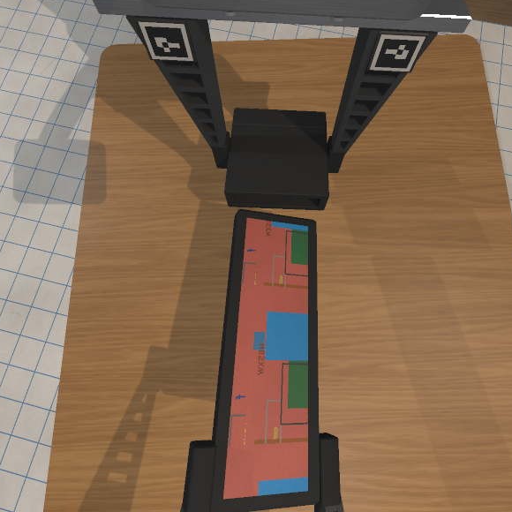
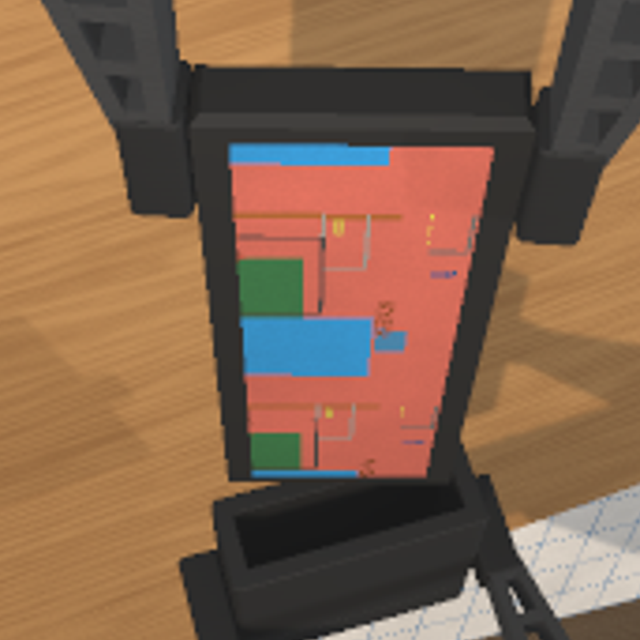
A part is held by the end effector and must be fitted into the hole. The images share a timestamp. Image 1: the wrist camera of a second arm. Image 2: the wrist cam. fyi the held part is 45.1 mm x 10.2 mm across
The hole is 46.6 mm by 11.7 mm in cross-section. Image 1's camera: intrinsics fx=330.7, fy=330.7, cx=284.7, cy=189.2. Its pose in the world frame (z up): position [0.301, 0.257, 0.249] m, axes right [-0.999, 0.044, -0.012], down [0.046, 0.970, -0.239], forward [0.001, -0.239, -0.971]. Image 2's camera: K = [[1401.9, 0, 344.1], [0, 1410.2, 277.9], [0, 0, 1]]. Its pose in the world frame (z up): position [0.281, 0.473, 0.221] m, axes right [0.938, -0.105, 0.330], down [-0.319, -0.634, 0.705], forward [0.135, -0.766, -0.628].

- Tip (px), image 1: x=276, y=216
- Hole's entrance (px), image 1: x=276, y=201
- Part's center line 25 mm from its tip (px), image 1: x=274, y=260
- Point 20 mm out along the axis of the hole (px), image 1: x=275, y=236
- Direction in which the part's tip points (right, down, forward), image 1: [0.03, -0.90, 0.43]
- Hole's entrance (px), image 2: x=350, y=510
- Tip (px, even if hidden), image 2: x=338, y=462
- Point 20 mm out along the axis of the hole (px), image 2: x=353, y=475
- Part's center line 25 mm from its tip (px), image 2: x=341, y=411
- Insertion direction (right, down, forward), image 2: [-0.03, 0.48, 0.87]
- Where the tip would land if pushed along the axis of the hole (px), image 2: x=337, y=471
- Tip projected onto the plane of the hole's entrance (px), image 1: x=276, y=208

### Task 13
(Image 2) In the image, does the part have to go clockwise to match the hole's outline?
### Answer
No.

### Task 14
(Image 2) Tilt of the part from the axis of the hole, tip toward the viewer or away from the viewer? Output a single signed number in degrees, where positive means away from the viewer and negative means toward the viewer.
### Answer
-1

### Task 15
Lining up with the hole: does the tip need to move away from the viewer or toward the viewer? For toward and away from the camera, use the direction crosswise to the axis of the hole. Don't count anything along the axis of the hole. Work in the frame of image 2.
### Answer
Toward

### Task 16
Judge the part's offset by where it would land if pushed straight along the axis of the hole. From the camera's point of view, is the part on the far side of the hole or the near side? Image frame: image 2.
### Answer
The far side

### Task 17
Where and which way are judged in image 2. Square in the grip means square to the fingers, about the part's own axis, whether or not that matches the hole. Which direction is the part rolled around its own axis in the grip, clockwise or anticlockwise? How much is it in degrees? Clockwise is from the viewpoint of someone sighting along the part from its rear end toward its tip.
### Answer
4° anticlockwise

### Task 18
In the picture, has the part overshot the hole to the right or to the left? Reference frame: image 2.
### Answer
It has overshot to the left.

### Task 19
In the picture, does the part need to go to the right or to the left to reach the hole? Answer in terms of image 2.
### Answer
It needs to go to the right.
